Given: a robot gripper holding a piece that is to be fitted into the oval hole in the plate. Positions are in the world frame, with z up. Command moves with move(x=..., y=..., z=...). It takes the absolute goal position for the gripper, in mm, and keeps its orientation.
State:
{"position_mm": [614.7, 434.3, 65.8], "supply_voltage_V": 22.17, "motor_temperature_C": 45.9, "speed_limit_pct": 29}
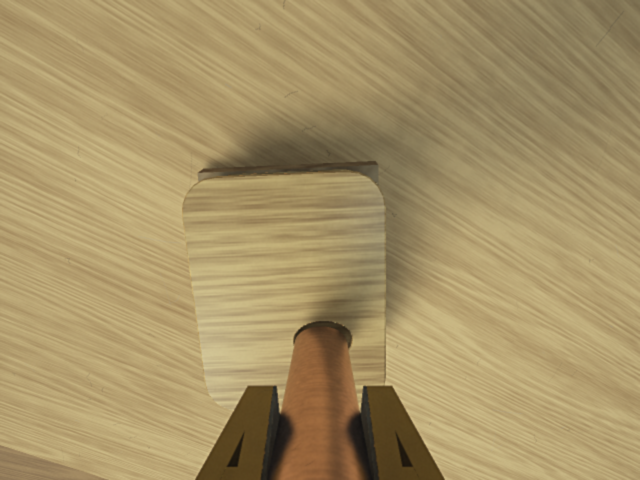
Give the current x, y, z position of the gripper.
[614.7, 434.3, 65.8]
